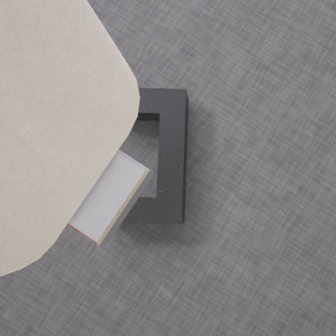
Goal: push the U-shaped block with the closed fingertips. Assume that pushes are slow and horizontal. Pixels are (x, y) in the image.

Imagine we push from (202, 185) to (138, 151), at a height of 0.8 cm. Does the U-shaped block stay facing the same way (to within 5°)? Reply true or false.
false
